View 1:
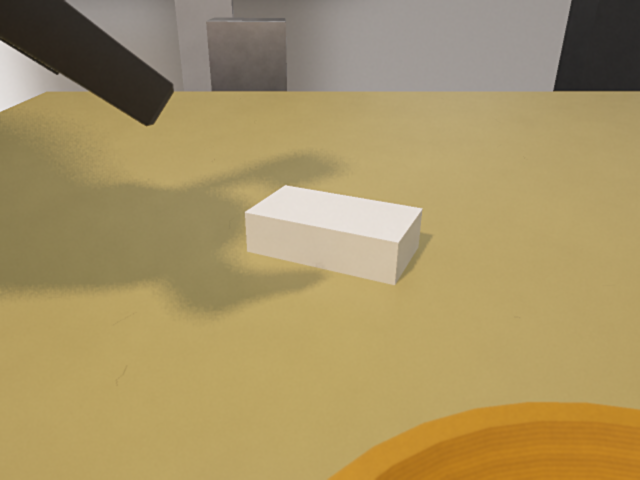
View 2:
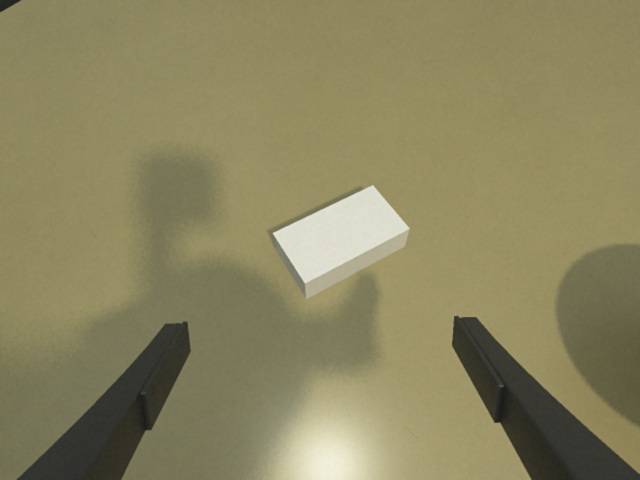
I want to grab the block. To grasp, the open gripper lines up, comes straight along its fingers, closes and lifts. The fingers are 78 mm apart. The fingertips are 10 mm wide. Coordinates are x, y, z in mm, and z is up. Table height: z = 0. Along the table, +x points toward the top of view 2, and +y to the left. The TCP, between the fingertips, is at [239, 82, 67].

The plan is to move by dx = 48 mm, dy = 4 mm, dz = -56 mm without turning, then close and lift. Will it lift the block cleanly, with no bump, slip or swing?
No.

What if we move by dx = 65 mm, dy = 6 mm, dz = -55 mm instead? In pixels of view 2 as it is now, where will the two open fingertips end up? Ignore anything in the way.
[227, 247] and [391, 243]

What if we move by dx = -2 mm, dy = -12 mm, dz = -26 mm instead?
[242, 369] and [470, 364]

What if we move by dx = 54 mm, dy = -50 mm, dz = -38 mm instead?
[346, 249] and [527, 245]

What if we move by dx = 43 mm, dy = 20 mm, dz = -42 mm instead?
[181, 277] and [365, 273]

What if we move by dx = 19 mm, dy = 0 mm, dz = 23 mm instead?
[179, 240] and [460, 235]

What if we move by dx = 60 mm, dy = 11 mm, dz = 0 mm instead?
[184, 180] and [395, 175]

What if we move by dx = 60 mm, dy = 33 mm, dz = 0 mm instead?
[126, 180] and [337, 176]
